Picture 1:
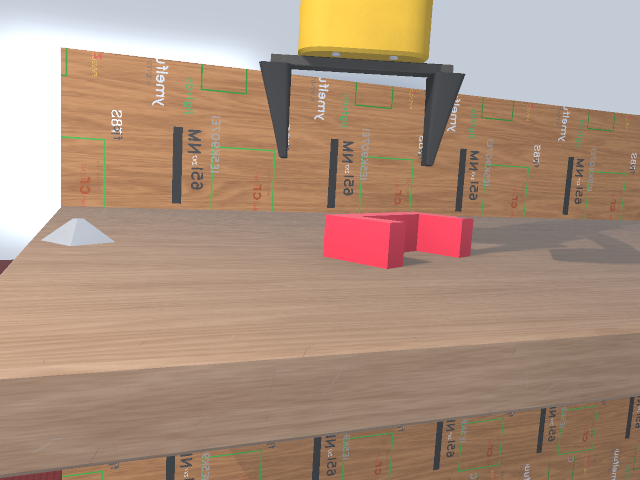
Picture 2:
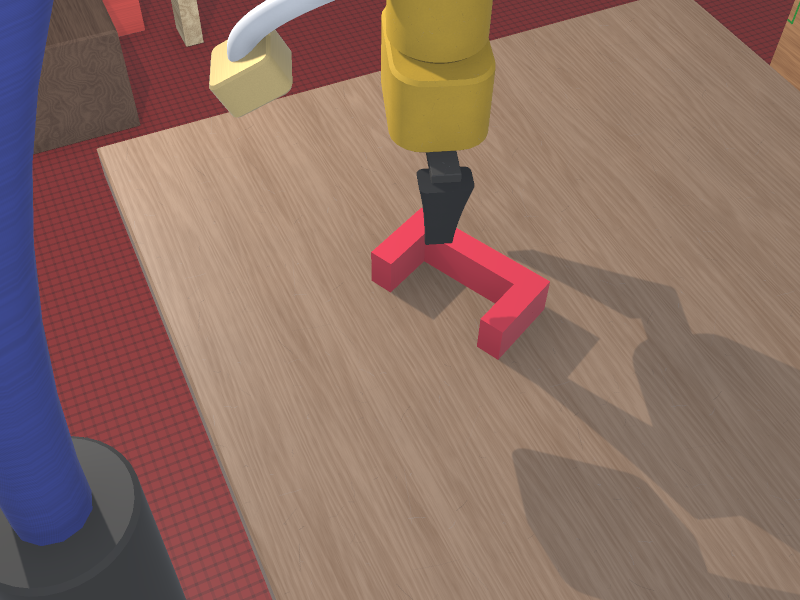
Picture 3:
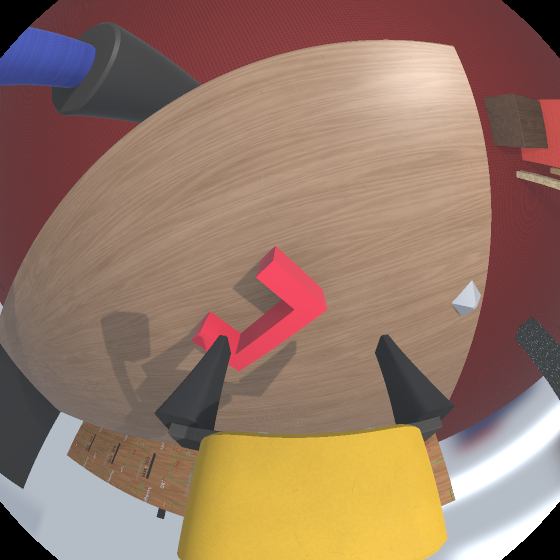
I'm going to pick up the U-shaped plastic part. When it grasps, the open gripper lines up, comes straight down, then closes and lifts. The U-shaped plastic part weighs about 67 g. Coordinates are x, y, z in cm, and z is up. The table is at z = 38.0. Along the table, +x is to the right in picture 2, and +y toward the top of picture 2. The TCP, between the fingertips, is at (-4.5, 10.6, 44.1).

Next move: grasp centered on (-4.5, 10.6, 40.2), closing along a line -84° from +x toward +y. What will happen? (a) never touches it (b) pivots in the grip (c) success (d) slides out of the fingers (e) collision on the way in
c
